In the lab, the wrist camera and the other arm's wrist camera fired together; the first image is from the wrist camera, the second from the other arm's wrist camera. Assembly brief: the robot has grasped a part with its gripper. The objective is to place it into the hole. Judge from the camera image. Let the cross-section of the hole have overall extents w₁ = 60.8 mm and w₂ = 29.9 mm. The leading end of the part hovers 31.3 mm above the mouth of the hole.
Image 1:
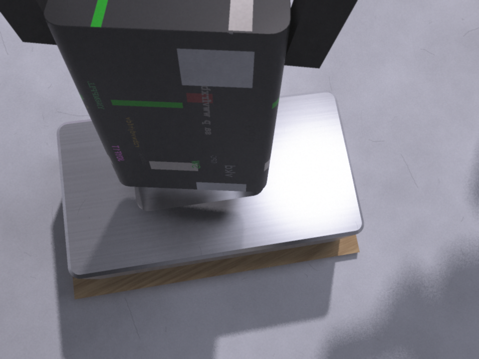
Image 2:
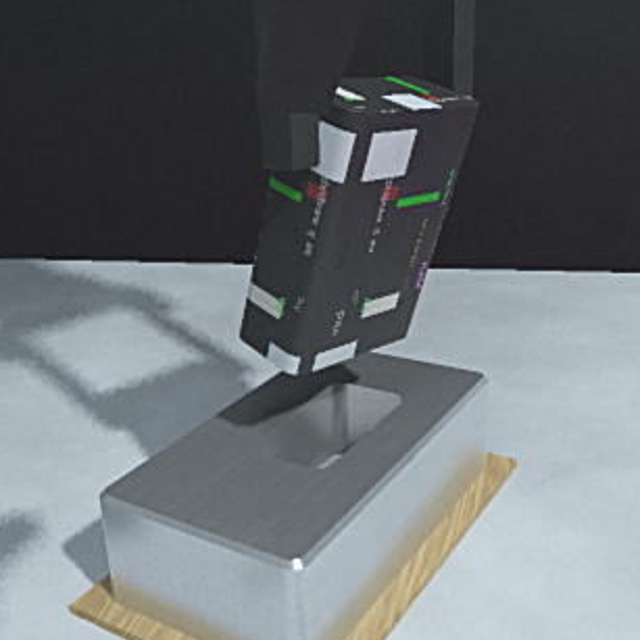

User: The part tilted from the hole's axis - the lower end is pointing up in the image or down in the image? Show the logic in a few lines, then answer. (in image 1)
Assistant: Lower end at (194, 158)
50 mm back along its center line: (183, 74)
If it were straight, that would be at (192, 114)
The difference has a component of 42.0 px up in the image
At about 3.07 px/mm, that's 42.0 / 3.07 = 13.7 mm
Its tail end leans asin(13.7 / 50) = 16° that way, so its lower end points down in the image
Answer: Down
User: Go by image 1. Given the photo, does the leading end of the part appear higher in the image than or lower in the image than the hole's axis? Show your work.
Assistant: Lower end at (194, 158), hole at (198, 172)
Gap along the axis ≈ 31.3 mm
Pushed straight in, it lands at (195, 175)
Its miss has a component of 3.3 px down in the image
Scale that way ≈ 2.05 px/mm
Offset = 3.3 / 2.05 = 1.6 mm
Answer: Lower
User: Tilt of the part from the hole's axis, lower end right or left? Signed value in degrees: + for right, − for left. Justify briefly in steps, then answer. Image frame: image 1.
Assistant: Lower end at (194, 158)
50 mm back along its center line: (183, 74)
If it were straight, that would be at (192, 114)
The difference has a component of 10.5 px left
At about 3.3 px/mm, that's 10.5 / 3.3 = 3.2 mm
Its tail end leans asin(3.2 / 50) = 4° that way, so its lower end points right
Answer: 4
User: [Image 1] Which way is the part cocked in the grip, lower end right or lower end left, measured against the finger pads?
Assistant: Right
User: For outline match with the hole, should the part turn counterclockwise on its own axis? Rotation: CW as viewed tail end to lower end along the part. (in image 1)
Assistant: Yes
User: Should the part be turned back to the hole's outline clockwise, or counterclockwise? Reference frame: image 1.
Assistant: counterclockwise
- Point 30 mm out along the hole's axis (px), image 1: (197, 155)
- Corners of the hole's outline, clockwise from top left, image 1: (130, 151), (255, 134), (266, 194), (137, 212)
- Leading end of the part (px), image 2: (325, 335)
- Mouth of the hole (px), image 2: (329, 421)
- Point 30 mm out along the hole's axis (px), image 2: (327, 340)
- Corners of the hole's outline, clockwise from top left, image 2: (243, 449), (335, 380), (408, 396), (322, 472)
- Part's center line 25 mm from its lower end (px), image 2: (343, 268)
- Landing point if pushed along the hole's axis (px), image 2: (328, 419)
